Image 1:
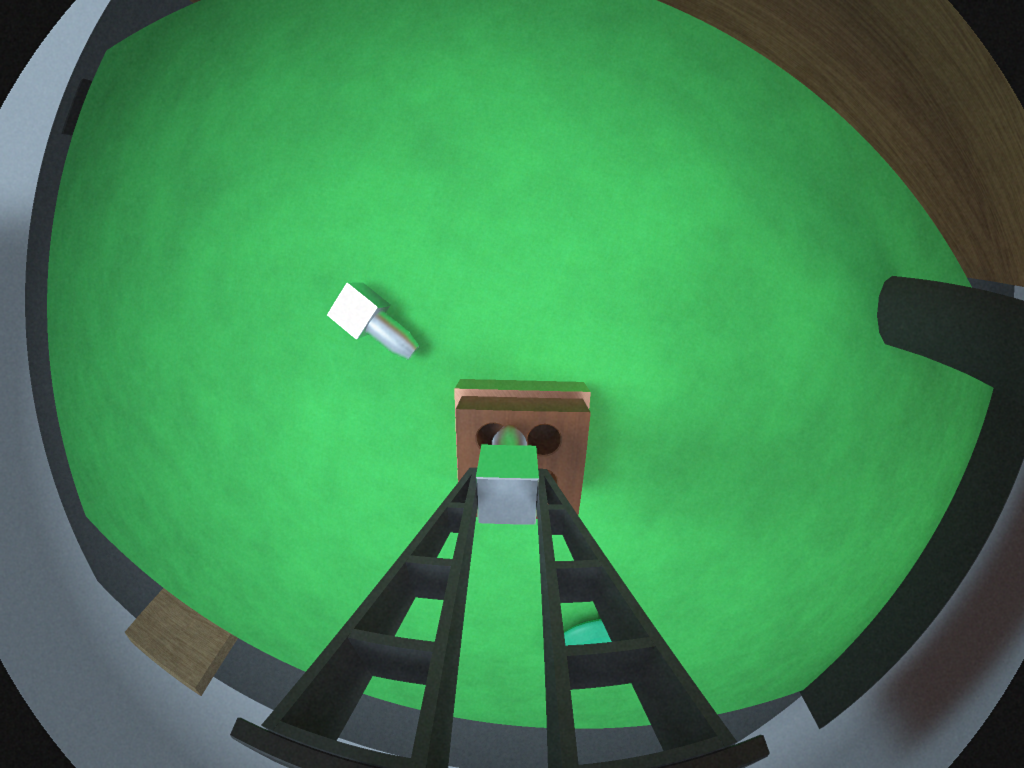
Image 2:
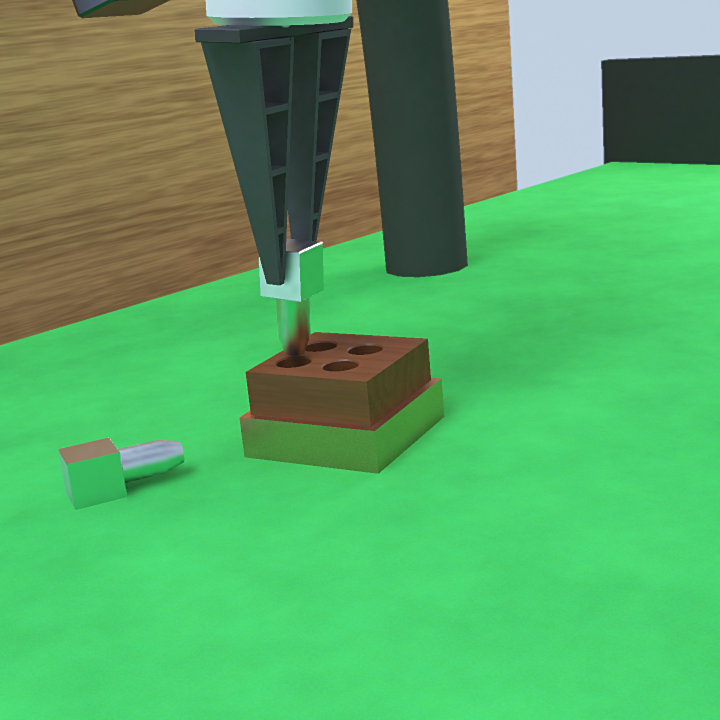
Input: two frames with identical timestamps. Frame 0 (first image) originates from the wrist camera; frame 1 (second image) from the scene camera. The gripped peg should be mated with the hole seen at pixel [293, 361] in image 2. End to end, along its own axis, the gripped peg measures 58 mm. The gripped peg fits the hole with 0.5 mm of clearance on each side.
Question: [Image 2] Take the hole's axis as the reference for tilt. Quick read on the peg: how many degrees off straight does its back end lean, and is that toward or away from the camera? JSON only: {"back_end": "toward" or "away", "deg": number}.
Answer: {"back_end": "toward", "deg": 2.5}
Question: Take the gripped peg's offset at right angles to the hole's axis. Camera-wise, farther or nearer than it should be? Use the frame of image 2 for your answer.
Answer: Farther
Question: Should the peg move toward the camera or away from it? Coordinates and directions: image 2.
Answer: toward
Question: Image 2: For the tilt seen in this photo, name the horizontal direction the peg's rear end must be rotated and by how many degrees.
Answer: Left, 4.0°
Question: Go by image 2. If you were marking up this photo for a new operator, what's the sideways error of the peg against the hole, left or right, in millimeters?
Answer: Right, 1.0 mm
